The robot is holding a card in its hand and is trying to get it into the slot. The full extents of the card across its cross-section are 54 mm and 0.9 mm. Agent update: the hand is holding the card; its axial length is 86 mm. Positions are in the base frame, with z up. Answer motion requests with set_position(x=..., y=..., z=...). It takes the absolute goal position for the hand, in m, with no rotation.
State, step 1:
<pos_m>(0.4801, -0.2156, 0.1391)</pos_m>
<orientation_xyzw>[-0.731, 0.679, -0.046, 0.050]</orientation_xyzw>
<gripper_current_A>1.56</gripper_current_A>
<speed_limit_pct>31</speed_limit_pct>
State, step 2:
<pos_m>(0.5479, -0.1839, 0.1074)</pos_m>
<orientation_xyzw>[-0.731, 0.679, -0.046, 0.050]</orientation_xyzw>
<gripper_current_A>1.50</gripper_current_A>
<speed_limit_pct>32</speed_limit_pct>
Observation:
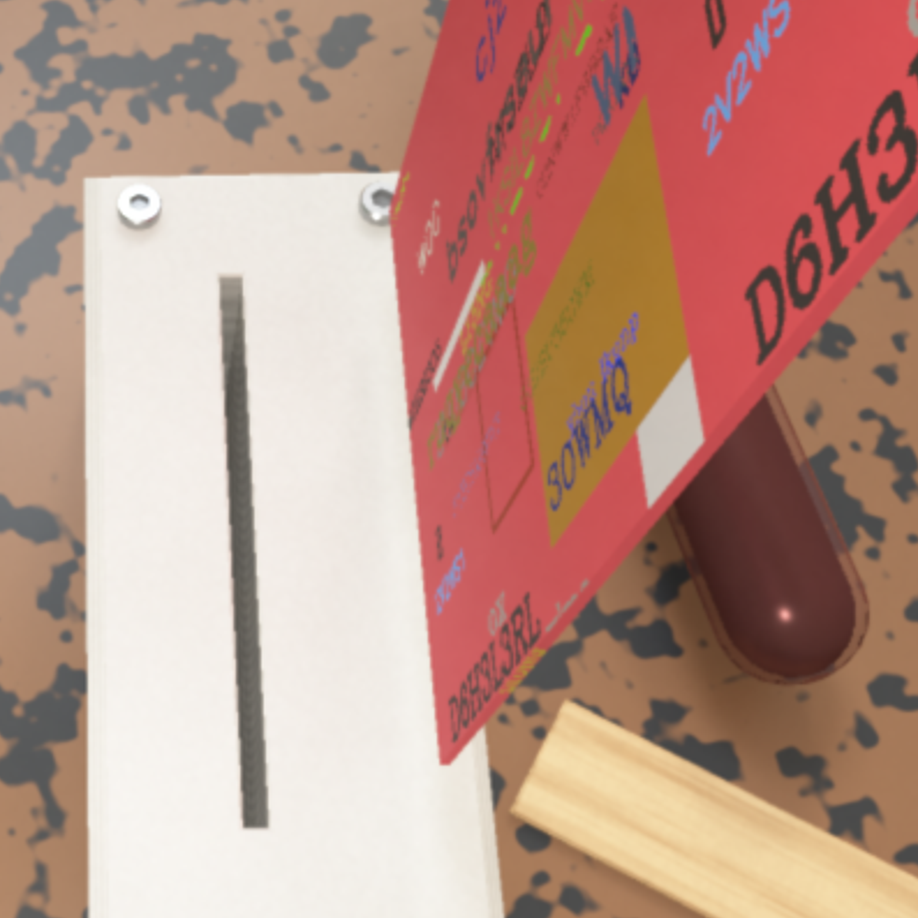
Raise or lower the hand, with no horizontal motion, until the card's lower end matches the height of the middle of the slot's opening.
set_position(x=0.5479, y=-0.1839, z=0.1010)

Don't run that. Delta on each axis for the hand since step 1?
(0.0678, 0.0317, -0.0317)

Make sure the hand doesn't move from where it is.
set_position(x=0.5479, y=-0.1839, z=0.1074)
